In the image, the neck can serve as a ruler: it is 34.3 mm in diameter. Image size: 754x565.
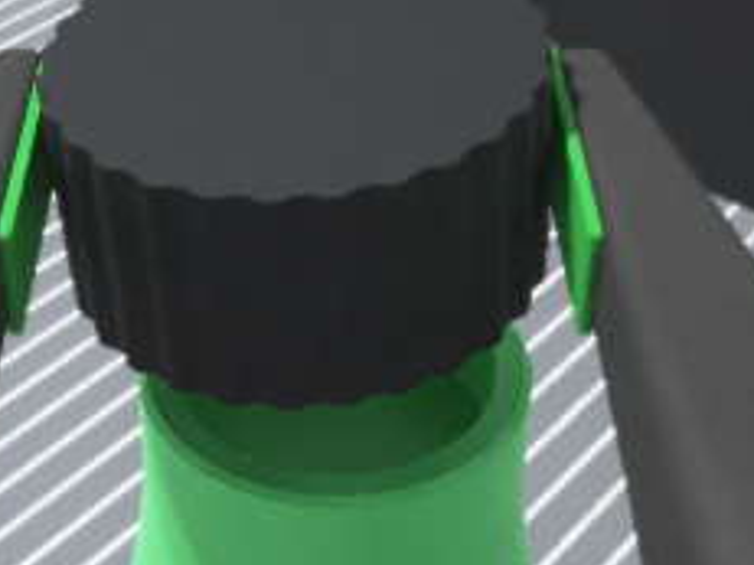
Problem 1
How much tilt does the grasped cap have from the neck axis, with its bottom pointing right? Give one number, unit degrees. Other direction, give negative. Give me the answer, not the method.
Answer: 4
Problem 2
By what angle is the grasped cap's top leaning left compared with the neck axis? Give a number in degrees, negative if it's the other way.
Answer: 4
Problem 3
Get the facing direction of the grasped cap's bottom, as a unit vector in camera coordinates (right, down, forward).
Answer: [0.07, 0.82, 0.57]
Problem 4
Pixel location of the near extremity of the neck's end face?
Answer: (335, 496)
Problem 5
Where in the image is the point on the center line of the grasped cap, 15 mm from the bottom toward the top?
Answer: (296, 94)
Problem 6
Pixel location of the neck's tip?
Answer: (335, 359)
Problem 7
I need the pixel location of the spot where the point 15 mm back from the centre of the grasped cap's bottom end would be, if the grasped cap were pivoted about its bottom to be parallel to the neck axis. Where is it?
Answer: (309, 92)
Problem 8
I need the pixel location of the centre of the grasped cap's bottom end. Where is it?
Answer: (308, 244)
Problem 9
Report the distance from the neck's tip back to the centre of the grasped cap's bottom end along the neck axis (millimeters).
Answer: 11.4 mm
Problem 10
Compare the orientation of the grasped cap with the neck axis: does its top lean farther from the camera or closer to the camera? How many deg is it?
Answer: Closer, 1°
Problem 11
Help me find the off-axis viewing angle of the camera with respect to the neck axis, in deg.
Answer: 49°
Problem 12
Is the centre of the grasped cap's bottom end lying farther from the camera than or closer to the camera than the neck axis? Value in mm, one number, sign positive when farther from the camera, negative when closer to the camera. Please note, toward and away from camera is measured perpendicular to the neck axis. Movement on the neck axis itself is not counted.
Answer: 1.5
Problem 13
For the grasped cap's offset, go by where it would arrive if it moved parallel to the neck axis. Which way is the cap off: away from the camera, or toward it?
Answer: away
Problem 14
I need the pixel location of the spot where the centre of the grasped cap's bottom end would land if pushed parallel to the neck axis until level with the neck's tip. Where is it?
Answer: (308, 348)
